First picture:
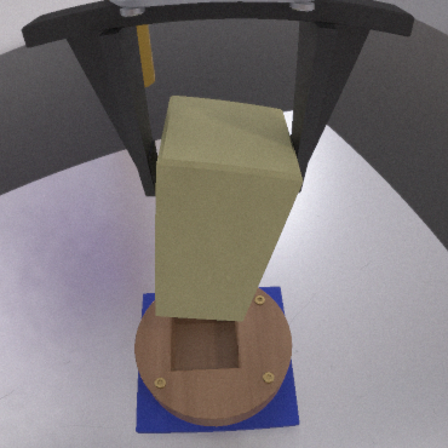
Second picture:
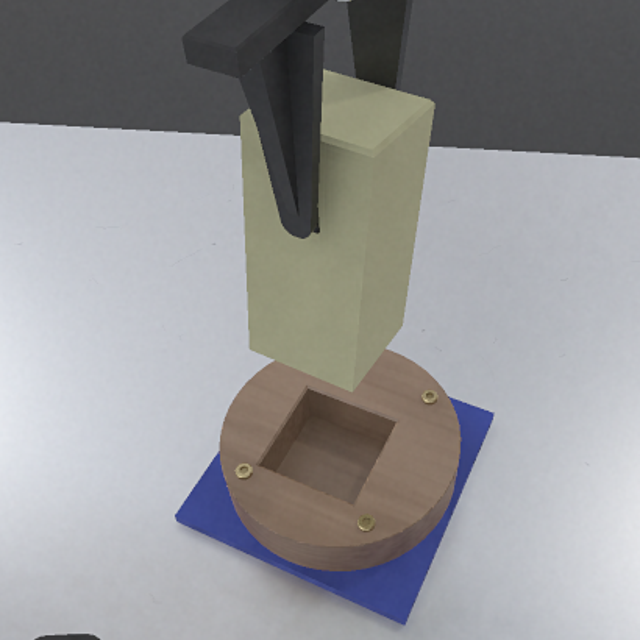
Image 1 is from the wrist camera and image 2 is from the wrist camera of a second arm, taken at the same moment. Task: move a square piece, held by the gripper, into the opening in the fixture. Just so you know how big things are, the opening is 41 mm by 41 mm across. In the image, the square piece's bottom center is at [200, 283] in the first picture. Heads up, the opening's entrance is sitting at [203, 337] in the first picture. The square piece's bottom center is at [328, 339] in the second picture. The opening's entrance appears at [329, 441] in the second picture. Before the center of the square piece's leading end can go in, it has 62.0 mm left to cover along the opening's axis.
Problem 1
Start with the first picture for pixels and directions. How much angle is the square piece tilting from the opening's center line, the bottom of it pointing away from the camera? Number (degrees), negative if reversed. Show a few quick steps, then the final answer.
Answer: Bottom at [200, 283]
50 mm back along its center line: [215, 204]
If it were straight, that would be at [189, 203]
The difference has a component of 3.2 px closer to the camera
At about 1.97 px/mm, that's 3.2 / 1.97 = 1.6 mm
Its rear end leans asin(1.6 / 50) = 2° that way, so its bottom points farther from the camera
Answer: 2
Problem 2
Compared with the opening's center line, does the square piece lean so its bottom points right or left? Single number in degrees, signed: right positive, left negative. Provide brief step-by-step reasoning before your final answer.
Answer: Bottom at [200, 283]
50 mm back along its center line: [215, 204]
If it were straight, that would be at [189, 203]
The difference has a component of 24.9 px right
At about 2.9 px/mm, that's 24.9 / 2.9 = 8.6 mm
Its rear end leans asin(8.6 / 50) = 10° that way, so its bottom points left
Answer: -10
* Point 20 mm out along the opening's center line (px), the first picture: [201, 322]
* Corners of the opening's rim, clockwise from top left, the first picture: [171, 310], [235, 306], [239, 367], [170, 370]
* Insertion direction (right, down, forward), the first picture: [0.03, 0.54, 0.84]
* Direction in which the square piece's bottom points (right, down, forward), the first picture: [-0.14, 0.53, 0.84]
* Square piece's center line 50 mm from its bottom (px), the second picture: [335, 209]
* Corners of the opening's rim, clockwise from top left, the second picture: [307, 387], [396, 420], [353, 503], [258, 463]
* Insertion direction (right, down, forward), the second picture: [0.00, 0.62, 0.78]
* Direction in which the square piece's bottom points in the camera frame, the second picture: [-0.09, 0.73, 0.68]
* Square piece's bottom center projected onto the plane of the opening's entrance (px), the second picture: [336, 439]
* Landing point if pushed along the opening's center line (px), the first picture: [207, 340]
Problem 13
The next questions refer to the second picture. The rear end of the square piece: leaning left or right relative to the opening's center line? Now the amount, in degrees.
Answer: Right, 6 deg
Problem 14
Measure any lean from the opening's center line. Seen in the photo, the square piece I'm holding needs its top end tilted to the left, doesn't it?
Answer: Yes
